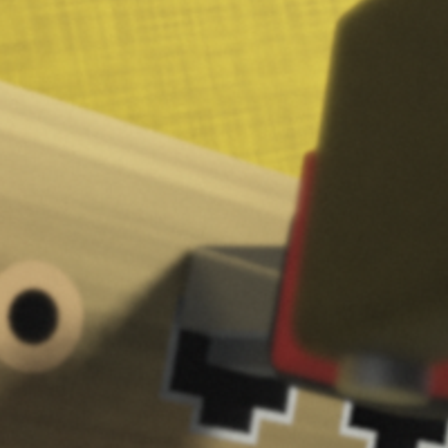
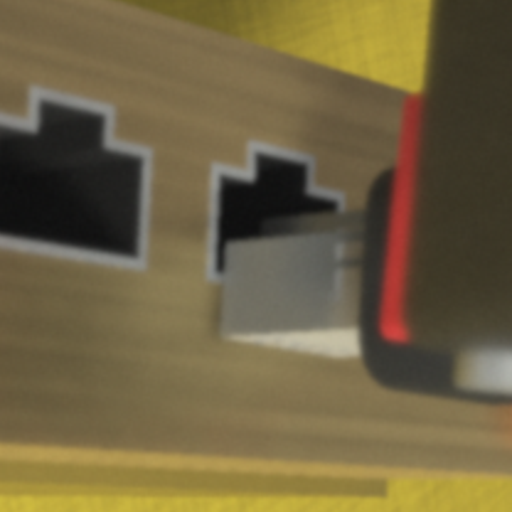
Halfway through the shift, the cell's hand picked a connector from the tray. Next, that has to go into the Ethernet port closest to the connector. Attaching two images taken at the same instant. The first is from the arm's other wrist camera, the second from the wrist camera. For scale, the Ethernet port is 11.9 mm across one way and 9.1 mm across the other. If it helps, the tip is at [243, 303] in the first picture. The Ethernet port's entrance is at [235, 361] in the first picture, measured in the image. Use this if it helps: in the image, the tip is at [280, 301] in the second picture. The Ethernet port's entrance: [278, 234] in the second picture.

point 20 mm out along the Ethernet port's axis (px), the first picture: [398, 373]
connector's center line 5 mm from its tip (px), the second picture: [332, 298]
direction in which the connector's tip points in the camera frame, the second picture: [-0.84, 0.05, 0.54]
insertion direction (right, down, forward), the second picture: [-0.84, 0.05, 0.54]
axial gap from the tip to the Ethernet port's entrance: 0.2 mm
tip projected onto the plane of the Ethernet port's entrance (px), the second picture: [279, 301]
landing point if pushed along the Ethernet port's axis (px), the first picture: [242, 303]

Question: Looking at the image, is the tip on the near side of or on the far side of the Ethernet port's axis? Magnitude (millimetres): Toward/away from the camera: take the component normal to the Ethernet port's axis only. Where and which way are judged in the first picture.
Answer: 0.3 mm to the far side

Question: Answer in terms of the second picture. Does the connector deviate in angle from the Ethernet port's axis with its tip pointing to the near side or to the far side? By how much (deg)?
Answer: 0 degrees
